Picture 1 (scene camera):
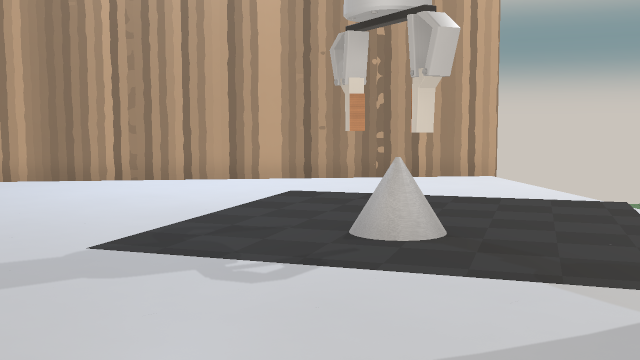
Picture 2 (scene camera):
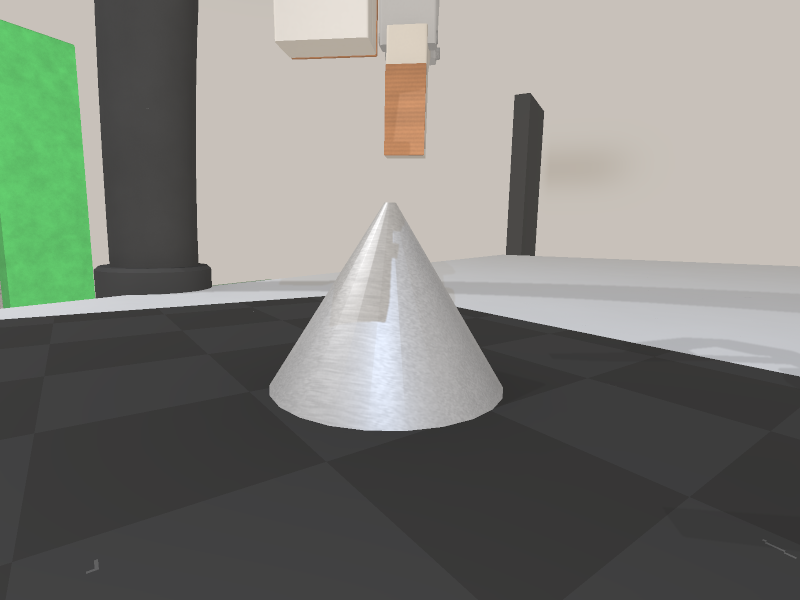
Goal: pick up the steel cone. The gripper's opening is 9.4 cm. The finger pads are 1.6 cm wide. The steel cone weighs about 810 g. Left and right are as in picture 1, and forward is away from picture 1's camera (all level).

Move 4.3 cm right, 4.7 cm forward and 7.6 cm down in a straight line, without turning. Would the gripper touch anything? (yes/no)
no
